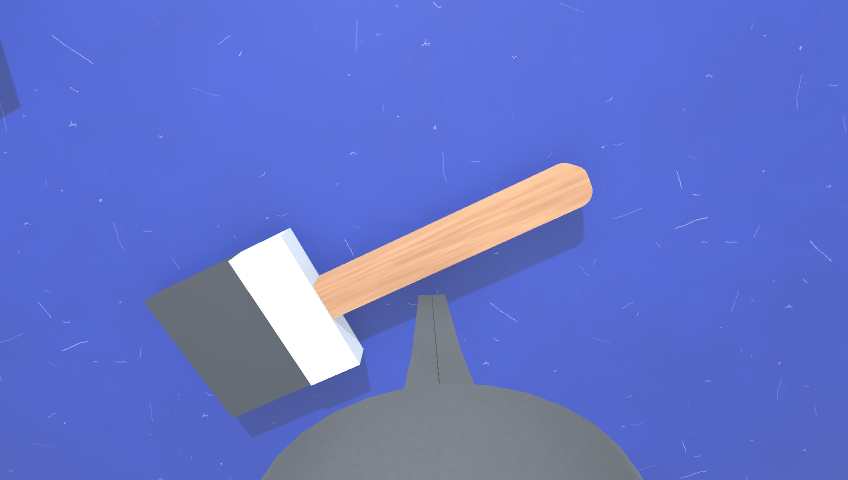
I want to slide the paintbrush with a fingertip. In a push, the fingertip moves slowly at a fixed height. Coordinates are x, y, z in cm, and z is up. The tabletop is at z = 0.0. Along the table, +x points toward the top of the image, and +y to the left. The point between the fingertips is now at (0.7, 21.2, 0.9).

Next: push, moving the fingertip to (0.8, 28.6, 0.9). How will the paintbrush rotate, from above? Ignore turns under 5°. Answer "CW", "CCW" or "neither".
neither
